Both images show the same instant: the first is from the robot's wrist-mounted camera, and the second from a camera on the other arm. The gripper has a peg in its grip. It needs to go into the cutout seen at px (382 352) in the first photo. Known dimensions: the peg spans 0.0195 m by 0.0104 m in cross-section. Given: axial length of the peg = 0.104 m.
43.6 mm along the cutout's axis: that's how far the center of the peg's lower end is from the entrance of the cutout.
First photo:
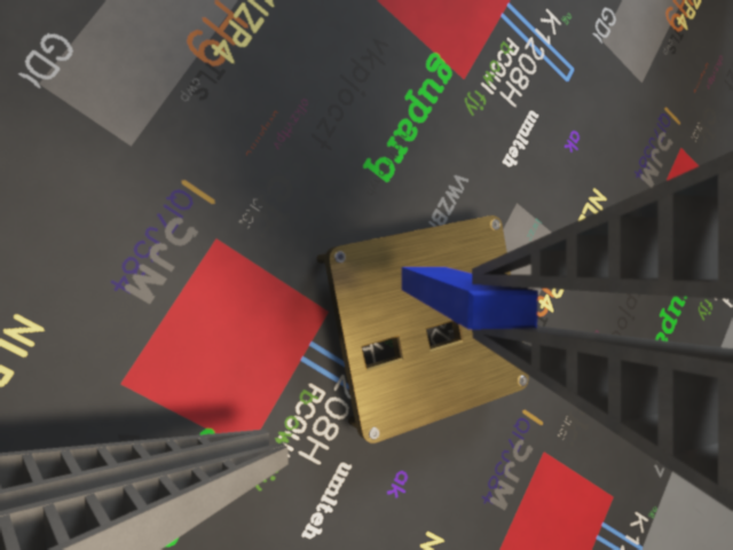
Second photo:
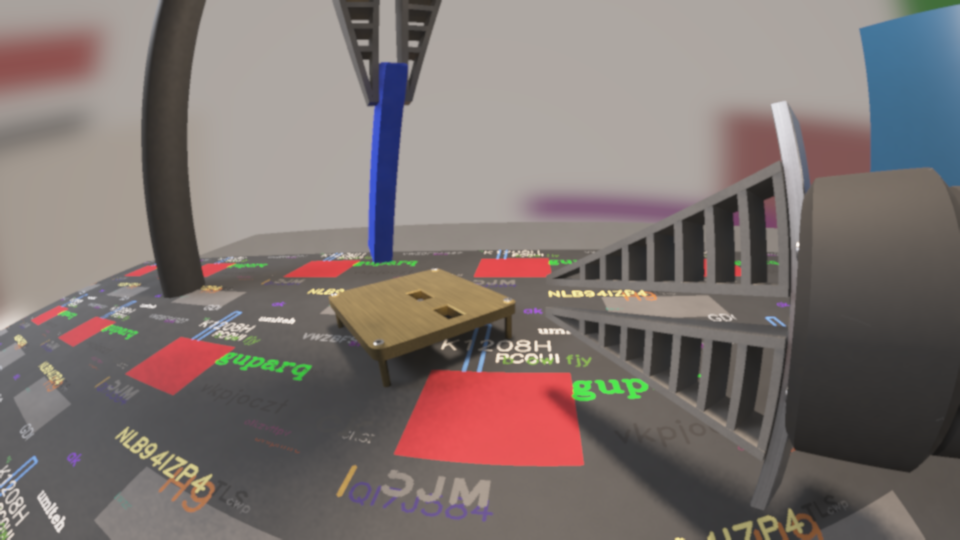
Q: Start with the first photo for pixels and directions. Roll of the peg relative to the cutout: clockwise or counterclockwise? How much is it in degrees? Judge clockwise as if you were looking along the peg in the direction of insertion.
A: 11° clockwise
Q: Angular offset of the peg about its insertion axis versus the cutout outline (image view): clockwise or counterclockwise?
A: clockwise
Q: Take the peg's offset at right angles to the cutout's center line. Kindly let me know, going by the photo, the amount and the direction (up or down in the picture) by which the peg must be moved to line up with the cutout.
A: Down, 38.1 mm
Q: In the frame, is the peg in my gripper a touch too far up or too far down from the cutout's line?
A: up
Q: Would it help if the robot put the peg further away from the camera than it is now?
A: Yes
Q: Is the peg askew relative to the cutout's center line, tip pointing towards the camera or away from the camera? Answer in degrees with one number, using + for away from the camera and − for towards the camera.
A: 17
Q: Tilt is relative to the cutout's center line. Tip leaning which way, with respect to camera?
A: Away from the camera.
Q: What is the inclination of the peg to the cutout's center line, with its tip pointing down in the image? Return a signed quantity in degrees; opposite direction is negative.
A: -7
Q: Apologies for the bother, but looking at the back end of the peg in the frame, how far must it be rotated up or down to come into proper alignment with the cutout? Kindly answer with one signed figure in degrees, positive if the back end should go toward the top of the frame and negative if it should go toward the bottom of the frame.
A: +7°
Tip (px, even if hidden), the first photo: (422, 278)
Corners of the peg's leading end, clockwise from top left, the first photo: (403, 269), (441, 269), (441, 287), (403, 287)
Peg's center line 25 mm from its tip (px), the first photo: (435, 283)
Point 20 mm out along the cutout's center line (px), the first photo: (400, 357)
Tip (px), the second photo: (379, 255)
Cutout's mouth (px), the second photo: (448, 311)
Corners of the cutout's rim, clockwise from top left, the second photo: (432, 308), (447, 304), (464, 313), (449, 318)
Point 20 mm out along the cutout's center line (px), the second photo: (445, 281)
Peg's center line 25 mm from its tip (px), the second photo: (381, 214)
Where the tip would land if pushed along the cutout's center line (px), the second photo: (389, 324)
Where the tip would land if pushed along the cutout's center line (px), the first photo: (379, 277)
